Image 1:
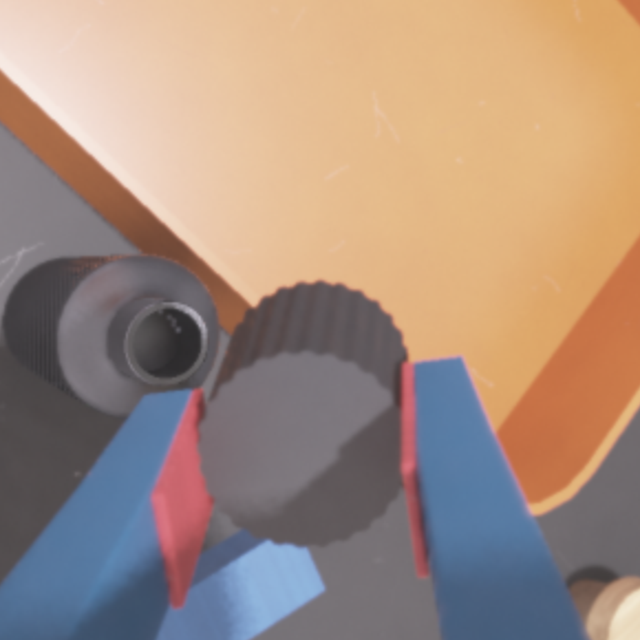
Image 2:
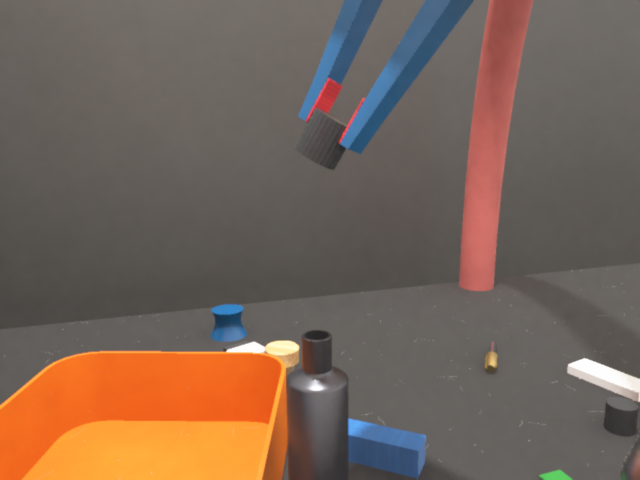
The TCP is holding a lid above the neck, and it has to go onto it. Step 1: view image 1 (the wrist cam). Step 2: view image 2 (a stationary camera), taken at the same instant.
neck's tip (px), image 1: [167, 343]
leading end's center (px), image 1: [318, 366]
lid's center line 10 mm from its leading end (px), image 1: [311, 407]
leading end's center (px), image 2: [314, 158]
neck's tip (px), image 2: [316, 335]
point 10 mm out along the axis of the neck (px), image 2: [316, 315]
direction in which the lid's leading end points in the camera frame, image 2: [-0.48, 0.84, 0.25]
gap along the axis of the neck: 83 mm
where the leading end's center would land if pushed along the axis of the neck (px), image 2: [316, 337]
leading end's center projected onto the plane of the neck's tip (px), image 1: [152, 330]
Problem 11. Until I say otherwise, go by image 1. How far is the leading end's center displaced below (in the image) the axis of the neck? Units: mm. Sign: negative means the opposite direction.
-2
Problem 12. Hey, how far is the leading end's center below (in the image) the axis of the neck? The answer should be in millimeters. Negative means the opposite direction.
-2
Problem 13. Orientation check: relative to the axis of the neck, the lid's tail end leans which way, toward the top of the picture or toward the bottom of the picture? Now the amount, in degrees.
19.1° down
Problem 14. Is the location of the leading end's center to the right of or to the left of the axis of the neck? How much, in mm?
3 mm left
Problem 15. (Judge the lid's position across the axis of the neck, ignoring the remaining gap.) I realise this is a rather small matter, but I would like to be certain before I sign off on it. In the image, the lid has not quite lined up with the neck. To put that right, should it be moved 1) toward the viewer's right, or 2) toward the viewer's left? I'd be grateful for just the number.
1
